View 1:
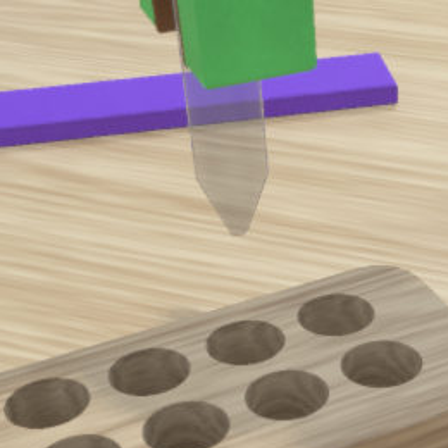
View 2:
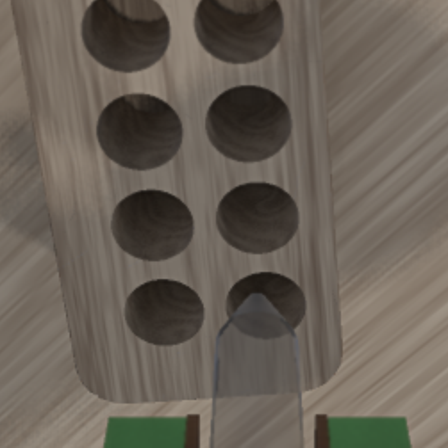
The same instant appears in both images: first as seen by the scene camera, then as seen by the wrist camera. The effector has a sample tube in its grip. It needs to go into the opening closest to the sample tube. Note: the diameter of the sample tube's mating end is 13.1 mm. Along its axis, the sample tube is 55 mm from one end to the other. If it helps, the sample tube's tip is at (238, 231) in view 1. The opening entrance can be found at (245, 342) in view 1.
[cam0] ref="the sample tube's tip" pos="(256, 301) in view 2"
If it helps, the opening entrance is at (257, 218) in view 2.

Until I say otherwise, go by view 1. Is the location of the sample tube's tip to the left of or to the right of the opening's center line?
right

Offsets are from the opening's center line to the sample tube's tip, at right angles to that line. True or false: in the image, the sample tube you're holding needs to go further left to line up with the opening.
True

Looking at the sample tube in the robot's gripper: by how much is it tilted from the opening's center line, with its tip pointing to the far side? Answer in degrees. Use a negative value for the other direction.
0

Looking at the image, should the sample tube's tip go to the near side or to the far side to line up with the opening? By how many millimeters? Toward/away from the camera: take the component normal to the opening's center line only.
0 mm

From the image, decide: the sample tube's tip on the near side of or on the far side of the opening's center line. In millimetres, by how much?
0 mm

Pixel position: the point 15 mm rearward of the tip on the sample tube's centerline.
(230, 157)

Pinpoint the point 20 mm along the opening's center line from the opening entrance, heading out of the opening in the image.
(235, 253)

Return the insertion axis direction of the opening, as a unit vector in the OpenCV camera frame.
[0.02, 0.79, 0.61]

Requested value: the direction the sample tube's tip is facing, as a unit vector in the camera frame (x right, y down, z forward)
[0.02, 0.79, 0.61]

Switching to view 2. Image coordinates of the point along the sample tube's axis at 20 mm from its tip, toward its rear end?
(256, 381)

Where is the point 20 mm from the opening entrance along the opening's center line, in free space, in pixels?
(257, 280)

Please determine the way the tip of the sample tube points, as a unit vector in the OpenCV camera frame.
[0.00, -0.37, 0.93]

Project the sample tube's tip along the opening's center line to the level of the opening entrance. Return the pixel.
(256, 223)

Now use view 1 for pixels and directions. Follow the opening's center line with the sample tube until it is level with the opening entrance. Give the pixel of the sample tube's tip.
(250, 341)
